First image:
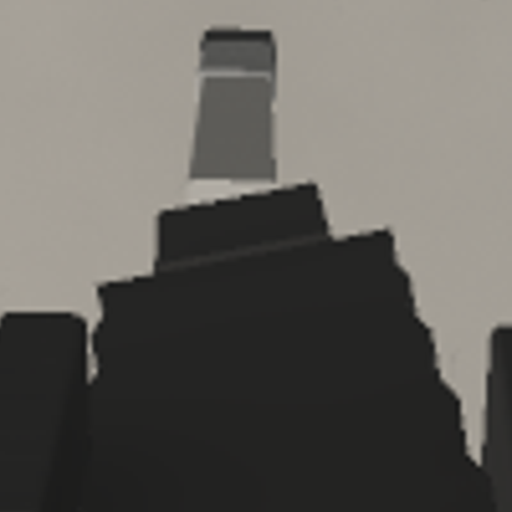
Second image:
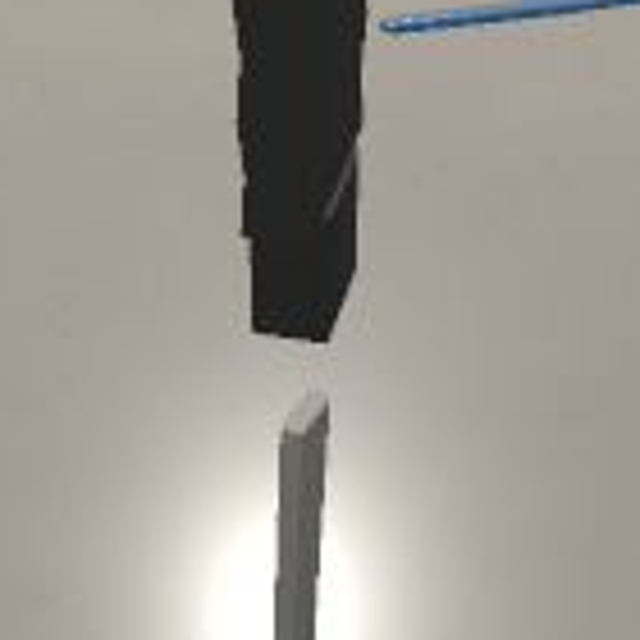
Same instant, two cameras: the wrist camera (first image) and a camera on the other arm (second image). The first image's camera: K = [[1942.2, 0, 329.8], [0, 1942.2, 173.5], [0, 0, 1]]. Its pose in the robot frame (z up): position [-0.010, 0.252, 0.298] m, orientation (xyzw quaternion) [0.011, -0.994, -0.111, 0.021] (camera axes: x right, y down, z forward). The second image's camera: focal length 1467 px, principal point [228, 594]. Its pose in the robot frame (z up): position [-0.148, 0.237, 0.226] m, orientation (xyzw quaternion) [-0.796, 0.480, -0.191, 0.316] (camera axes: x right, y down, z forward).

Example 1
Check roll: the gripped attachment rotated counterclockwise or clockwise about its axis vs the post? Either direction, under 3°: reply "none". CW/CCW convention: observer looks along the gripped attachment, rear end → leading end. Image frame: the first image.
Counterclockwise
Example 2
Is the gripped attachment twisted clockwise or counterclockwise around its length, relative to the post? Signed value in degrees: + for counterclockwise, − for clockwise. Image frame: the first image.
12
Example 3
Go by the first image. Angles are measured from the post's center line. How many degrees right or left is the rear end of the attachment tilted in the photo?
2° right.
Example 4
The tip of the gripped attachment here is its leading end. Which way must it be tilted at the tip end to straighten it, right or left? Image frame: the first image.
right
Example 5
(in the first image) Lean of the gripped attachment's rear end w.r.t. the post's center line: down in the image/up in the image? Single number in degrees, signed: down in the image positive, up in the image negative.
1
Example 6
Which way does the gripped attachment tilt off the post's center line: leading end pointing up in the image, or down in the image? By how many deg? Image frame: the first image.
1° up
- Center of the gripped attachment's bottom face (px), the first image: [245, 243]
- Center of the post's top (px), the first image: [231, 196]
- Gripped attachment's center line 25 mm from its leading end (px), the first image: [256, 327]
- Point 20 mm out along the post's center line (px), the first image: [229, 245]
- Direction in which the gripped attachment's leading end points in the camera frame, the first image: [-0.08, -0.24, 0.97]
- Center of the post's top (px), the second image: [305, 411]
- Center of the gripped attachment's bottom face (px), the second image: [305, 301]
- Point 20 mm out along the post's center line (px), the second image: [311, 286]
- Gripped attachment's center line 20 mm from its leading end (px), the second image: [304, 158]
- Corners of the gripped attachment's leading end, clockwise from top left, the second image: [283, 260], [356, 270], [327, 346], [251, 334]
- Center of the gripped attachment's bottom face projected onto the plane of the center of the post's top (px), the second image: [299, 417]
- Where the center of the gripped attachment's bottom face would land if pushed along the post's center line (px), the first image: [245, 198]
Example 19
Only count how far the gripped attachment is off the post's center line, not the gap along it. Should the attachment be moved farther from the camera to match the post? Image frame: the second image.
Yes
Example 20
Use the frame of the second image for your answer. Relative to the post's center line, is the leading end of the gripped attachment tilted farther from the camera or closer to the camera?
Farther
